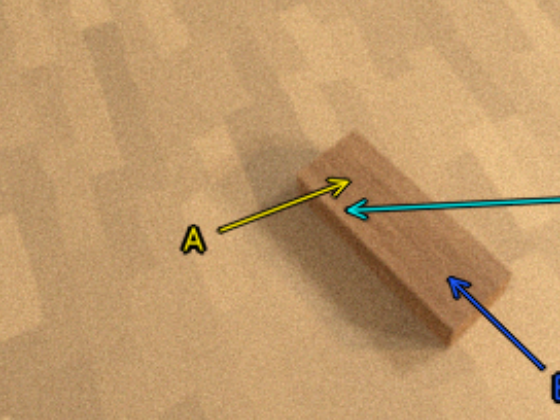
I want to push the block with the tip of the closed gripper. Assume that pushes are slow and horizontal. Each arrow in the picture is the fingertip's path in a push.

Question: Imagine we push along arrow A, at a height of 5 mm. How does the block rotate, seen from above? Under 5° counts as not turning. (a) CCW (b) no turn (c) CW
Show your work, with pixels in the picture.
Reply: The push goes from (220, 230) to (347, 181).
In the picture, it goes mostly right.
The center of mass is at (398, 232).
The push's line passes above the center of mass.
Pushing right, above the center of mass, turns it clockwise.
Answer: c
